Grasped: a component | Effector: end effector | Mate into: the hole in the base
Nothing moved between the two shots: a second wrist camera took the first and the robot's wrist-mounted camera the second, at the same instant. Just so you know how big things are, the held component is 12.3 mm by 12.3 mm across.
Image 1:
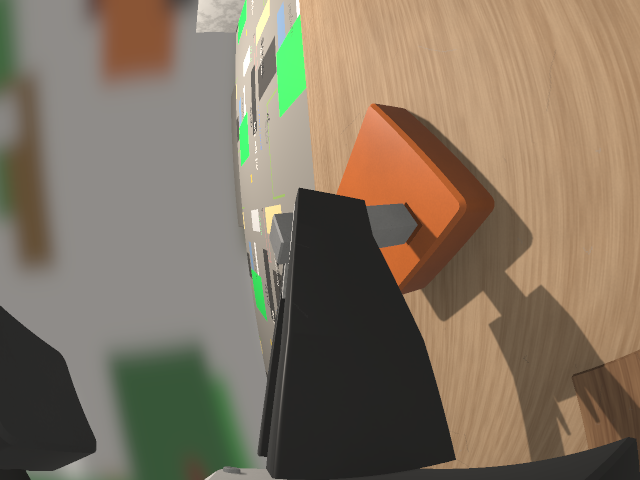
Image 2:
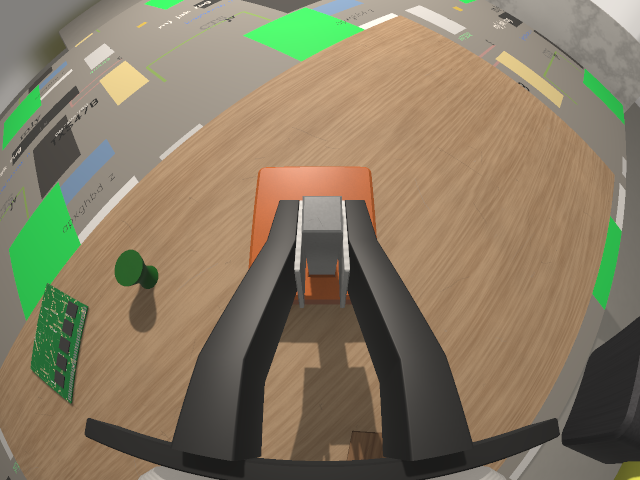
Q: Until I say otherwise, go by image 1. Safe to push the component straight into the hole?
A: Yes. It's lined up and straight, so push it straight in.
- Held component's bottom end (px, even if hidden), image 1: (404, 223)
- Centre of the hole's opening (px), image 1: (407, 224)
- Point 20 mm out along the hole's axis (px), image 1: (368, 228)
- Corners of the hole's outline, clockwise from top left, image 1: (406, 202), (422, 225), (407, 245), (393, 223)
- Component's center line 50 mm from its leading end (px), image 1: (292, 237)
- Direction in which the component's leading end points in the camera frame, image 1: [0.91, -0.12, 0.40]
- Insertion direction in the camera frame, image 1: [0.91, -0.12, 0.40]
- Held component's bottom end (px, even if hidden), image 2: (322, 262)
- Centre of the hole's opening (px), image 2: (321, 263)
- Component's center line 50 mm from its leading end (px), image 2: (322, 221)
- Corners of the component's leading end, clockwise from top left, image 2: (310, 251), (333, 251), (333, 273), (310, 273)
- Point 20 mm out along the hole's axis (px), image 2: (321, 251)
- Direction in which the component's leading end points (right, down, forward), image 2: [0.00, 0.34, 0.94]
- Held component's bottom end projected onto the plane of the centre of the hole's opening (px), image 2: (322, 263)
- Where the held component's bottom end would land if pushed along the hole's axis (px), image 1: (406, 223)
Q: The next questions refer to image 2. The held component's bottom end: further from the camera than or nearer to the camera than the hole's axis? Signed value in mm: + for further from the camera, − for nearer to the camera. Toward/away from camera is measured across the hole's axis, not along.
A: 0.3
